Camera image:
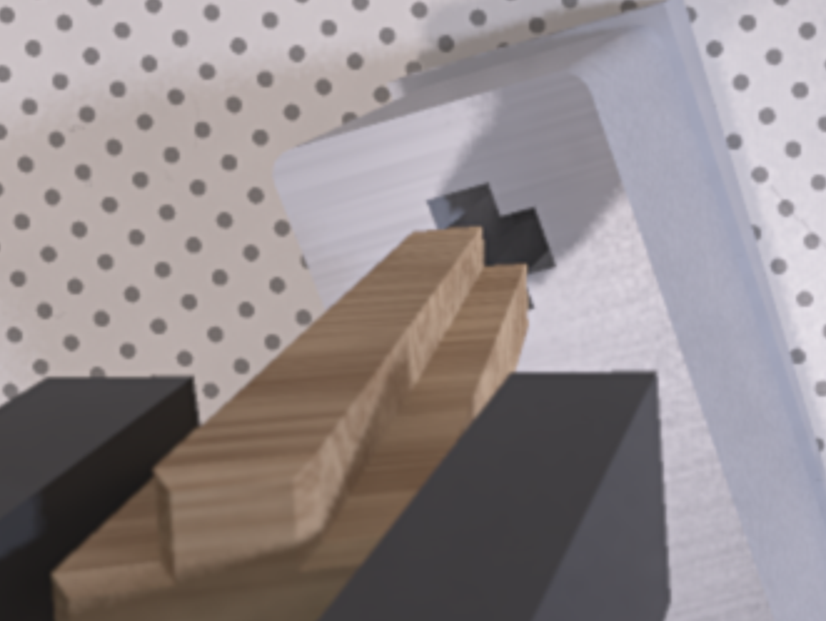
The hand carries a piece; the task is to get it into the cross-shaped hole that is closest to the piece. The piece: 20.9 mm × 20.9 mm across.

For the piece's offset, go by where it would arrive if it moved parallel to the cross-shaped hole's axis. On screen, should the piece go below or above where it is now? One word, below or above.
below
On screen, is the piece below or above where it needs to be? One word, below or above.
above
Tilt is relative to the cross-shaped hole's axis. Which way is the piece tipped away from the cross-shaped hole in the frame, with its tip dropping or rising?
dropping
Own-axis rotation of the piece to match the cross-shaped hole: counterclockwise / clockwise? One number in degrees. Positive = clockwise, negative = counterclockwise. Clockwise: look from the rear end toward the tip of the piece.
-16
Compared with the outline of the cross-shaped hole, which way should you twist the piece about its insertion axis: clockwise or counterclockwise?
Twist it counterclockwise.
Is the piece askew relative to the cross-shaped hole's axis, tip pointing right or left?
left
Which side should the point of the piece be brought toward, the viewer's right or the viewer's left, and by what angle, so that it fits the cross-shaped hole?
The viewer's right, 14°
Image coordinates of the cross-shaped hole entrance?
[481, 255]
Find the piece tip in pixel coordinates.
[452, 299]
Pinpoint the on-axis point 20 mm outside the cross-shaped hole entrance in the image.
[434, 296]
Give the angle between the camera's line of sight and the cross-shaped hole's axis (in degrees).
26°
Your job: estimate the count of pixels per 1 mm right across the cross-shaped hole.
6.1
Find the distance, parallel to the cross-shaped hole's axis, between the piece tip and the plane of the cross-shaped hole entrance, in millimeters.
24.3 mm
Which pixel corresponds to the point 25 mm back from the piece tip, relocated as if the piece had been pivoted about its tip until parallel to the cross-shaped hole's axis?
[379, 367]
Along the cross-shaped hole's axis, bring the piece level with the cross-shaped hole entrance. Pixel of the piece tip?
[506, 248]
